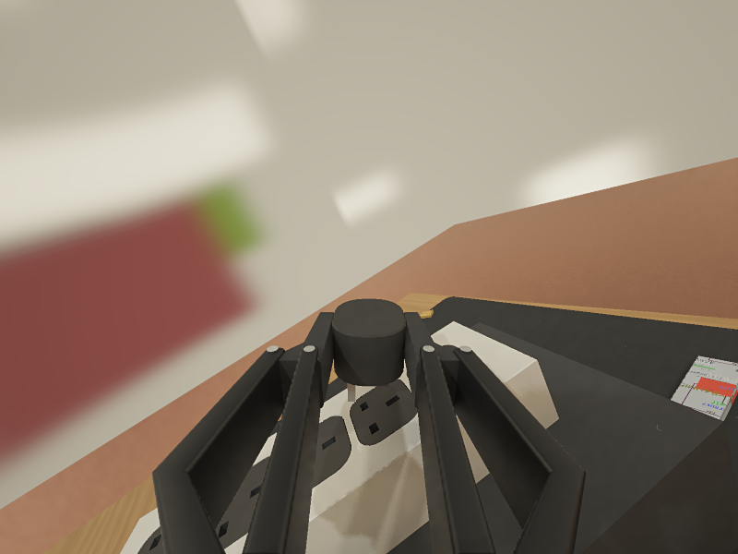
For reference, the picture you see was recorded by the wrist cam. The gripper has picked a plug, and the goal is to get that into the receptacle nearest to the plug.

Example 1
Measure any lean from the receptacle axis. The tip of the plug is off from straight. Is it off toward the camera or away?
away
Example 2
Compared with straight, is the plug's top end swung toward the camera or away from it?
The top end is swung toward the camera.
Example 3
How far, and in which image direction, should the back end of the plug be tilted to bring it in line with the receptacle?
23° to the left
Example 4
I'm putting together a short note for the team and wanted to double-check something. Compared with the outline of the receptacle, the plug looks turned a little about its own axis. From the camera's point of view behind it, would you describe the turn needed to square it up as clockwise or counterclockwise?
Counterclockwise
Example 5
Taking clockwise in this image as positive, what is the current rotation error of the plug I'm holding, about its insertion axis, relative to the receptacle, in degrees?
+18°
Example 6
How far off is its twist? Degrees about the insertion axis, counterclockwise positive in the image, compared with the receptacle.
-18
